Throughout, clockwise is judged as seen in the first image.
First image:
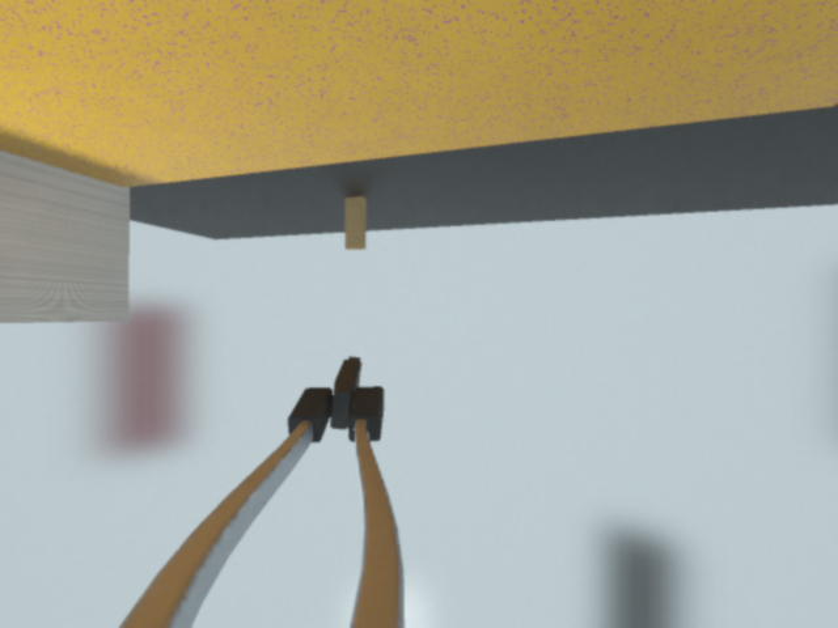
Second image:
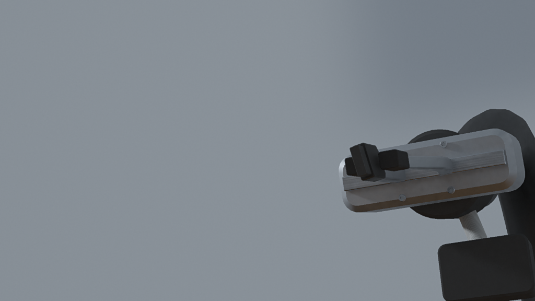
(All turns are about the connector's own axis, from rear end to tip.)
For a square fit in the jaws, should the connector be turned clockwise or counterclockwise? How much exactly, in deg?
9 degrees counterclockwise
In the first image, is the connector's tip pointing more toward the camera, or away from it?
away
